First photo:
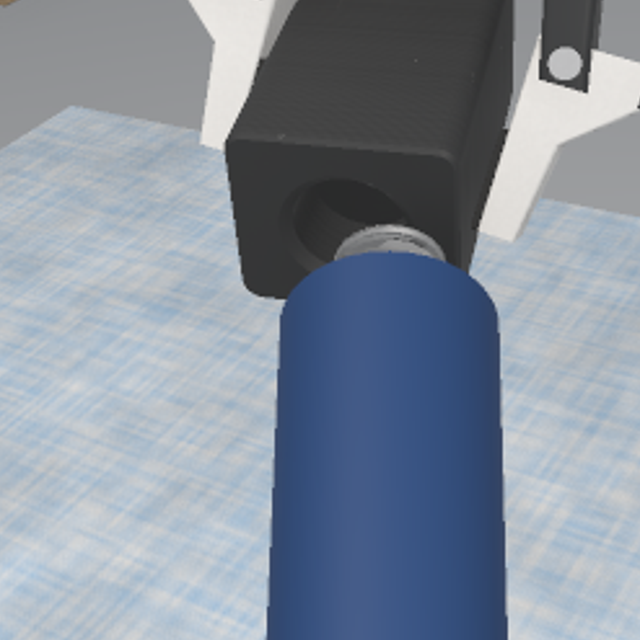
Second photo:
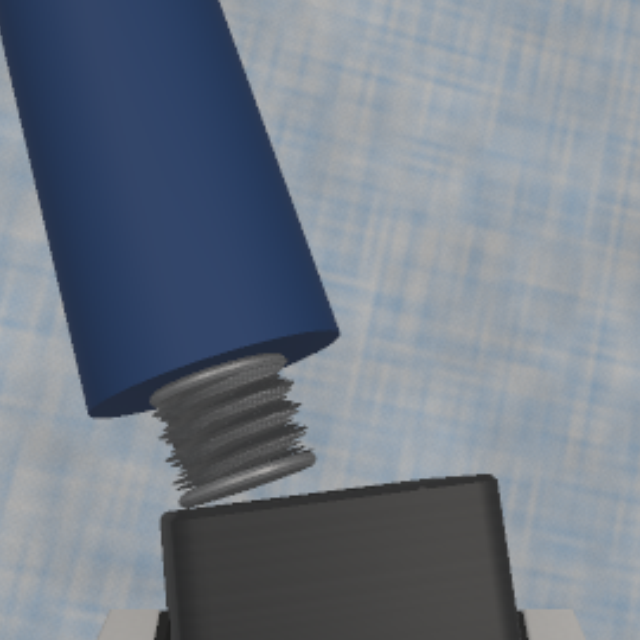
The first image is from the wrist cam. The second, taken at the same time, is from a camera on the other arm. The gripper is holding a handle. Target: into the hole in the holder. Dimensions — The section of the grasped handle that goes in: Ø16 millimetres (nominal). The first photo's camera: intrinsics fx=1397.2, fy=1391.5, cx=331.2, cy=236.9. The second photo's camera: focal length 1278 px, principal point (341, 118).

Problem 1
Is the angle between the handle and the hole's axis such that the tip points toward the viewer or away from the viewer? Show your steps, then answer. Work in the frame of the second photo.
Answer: If it were straight, the handle would be seen about 90° from end-on
It's seen about 93° from end-on
Its tail end leans 93 - 90 = 3° away from the viewer, so its tip points toward the viewer
Answer: toward
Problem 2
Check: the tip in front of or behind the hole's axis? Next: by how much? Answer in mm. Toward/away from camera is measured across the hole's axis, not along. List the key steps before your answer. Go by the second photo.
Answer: The second photo: tip at (249, 486), hole at (312, 494)
The first photo: tip at (389, 263), hole at (347, 233)
Let g be the gap along the axis, d the offset away from the second photo's camera, and s the offset to the right in the second photo
s ≈ -6.5 mm
In the second photo it looks 1.6 mm out along the axis: 1.0 g + 0.01 d = 1.6
In the first photo it looks 2.0 mm out along the axis: 0.66 g + 0.74 d + 0.14 s = 2.0
Solving: g = 1.6 mm, d = 2.5 mm
Answer: 2.5 mm behind
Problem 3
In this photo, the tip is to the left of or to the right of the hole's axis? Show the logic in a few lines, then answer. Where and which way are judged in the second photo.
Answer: Tip at (249, 486), hole at (312, 494)
Gap along the axis ≈ 1.6 mm
Pushed straight in, it lands at (251, 501)
Its miss has a component of 61.5 px to the left
Scale that way ≈ 9.47 px/mm
Offset = 61.5 / 9.47 = 6.5 mm
Answer: left
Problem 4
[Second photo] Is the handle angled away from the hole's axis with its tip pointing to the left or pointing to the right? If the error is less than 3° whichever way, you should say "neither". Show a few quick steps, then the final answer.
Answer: Tip at (249, 486)
50 mm back along its center line: (125, 68)
If it were straight, that would be at (207, 46)
The difference has a component of 84.4 px to the left
At about 8.55 px/mm, that's 84.4 / 8.55 = 9.9 mm
Its tail end leans asin(9.9 / 50) = 11° that way, so its tip points to the right
Answer: right
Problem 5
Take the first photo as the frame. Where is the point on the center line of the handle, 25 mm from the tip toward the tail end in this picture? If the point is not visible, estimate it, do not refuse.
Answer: (388, 404)
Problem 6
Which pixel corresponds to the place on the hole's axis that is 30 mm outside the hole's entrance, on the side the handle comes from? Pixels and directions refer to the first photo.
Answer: (292, 387)
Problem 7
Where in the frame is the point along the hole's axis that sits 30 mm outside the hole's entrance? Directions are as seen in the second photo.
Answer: (281, 215)
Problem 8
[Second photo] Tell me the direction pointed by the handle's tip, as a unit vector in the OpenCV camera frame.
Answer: [0.31, 0.90, -0.29]
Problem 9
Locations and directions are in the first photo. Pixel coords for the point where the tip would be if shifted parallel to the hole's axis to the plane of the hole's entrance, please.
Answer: (392, 256)
